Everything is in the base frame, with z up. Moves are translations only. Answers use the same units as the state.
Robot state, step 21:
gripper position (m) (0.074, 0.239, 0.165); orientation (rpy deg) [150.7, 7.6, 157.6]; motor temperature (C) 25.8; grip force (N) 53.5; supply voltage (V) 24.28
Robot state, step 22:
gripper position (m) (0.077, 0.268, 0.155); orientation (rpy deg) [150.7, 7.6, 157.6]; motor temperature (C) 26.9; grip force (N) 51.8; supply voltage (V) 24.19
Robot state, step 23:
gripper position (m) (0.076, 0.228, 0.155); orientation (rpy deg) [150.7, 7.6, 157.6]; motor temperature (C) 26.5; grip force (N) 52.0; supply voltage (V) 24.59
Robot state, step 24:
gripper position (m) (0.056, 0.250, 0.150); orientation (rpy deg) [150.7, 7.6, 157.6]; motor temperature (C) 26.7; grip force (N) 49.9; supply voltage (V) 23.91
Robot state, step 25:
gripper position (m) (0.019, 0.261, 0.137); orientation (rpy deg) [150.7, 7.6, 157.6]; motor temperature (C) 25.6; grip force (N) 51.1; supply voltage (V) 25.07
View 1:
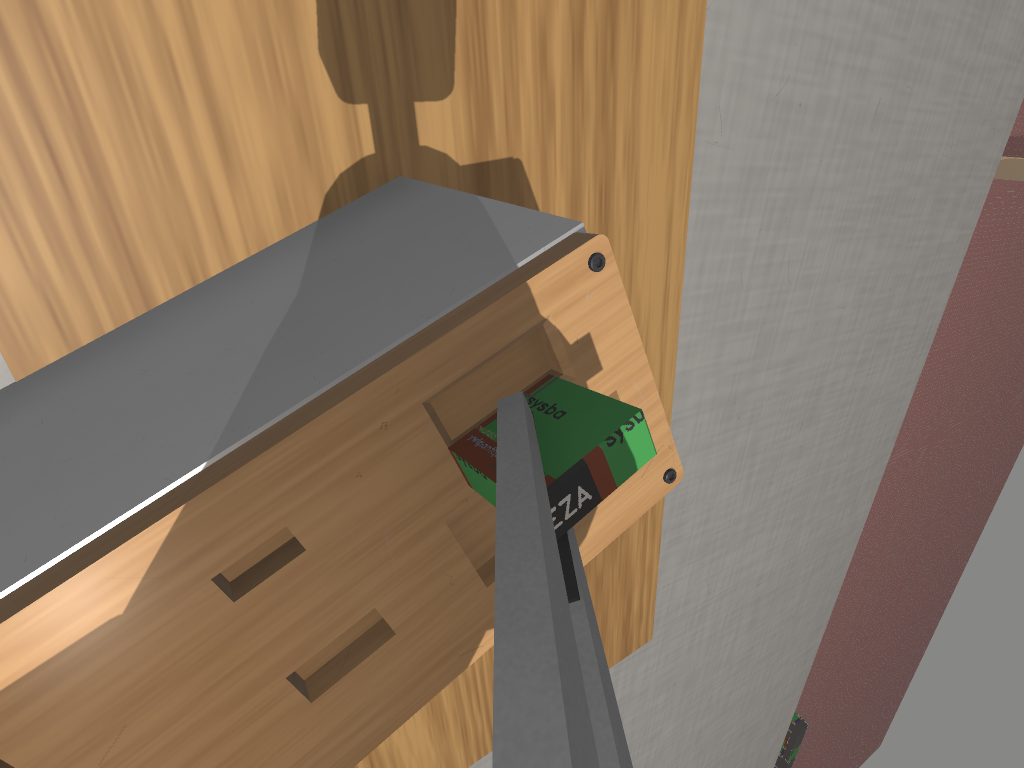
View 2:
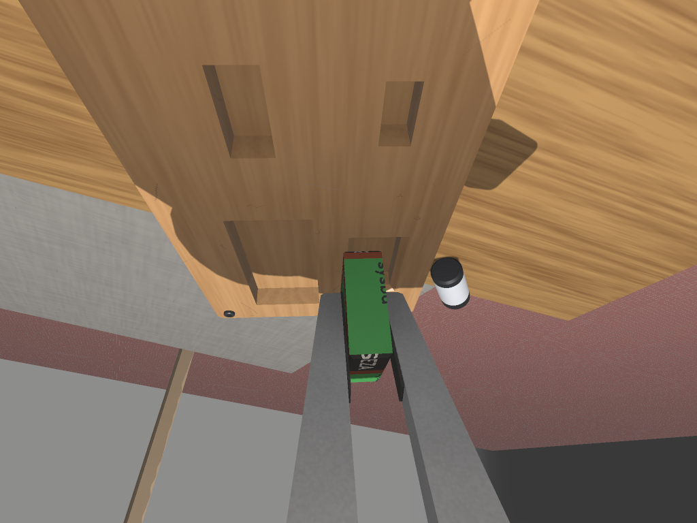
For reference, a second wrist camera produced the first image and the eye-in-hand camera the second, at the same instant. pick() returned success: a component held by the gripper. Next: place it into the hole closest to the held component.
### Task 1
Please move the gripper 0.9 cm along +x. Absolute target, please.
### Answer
(0.028, 0.261, 0.137)
